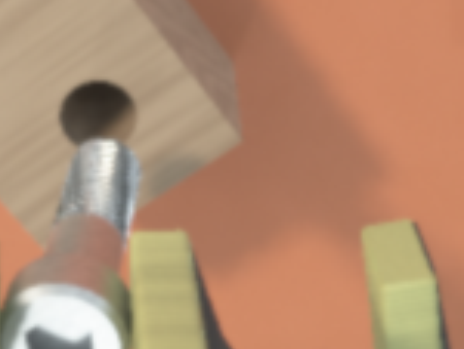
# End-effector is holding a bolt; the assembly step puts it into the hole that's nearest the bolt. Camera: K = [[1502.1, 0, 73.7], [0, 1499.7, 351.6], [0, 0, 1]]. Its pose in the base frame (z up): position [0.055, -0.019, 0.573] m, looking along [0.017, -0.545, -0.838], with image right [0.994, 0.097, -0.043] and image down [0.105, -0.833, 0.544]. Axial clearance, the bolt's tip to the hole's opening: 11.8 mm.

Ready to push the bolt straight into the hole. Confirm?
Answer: Not yet. Swing the bolt's back end 5 deg right, pivoting on its tip. Move the bolt 2 mm left and 3 mm toward the camera. Then slide it straight in.
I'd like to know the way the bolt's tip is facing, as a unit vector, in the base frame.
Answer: [0.09, 0.00, -1.00]
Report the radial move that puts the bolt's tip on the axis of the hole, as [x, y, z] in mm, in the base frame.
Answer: [-1.7, 2.4, 0.0]
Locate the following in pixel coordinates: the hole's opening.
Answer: (98, 116)
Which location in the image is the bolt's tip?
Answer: (106, 169)
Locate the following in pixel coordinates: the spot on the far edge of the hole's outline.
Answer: (96, 152)
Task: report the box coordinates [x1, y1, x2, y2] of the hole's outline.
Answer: [59, 80, 137, 152]
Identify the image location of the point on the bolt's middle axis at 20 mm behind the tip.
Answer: (88, 236)
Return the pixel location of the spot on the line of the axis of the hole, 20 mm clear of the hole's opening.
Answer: (93, 178)
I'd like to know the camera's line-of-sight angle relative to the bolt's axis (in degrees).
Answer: 26 deg
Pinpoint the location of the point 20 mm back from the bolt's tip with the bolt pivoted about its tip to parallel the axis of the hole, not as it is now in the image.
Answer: (102, 238)
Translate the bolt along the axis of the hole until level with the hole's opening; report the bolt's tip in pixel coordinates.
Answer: (108, 133)
